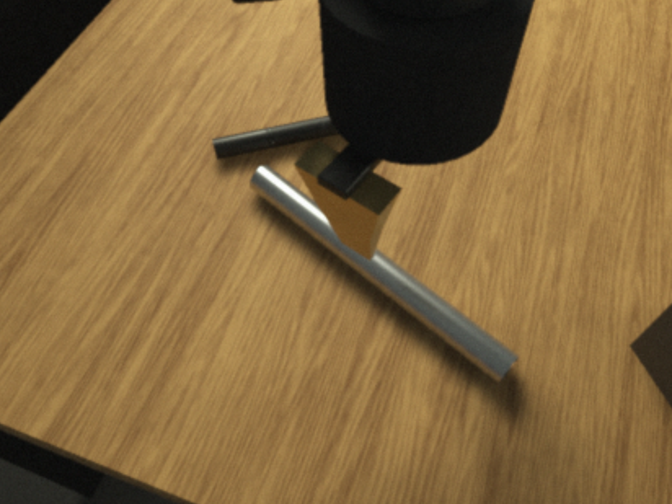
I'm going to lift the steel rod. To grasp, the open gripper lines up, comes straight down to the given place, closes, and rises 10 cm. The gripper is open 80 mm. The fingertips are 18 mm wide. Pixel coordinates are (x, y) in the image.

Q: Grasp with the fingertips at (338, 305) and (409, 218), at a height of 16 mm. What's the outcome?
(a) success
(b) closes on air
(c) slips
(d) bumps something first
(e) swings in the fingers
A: c
